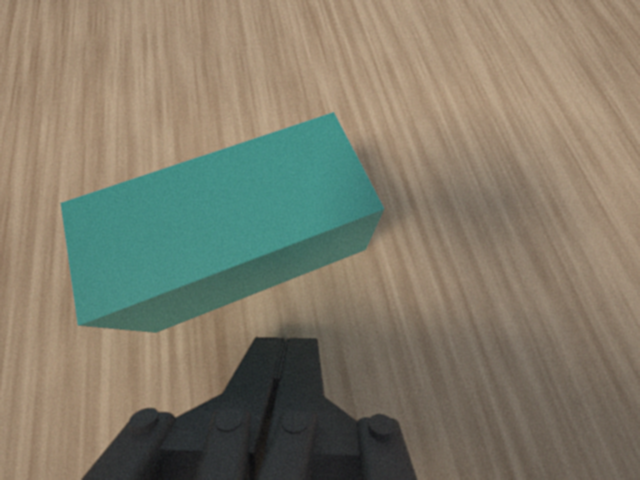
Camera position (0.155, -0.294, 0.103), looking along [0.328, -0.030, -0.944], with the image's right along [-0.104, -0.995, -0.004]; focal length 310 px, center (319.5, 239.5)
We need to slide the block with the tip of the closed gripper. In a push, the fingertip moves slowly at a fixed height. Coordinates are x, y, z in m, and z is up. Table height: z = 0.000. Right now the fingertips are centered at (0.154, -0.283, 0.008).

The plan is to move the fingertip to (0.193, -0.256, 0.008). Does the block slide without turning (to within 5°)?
No.
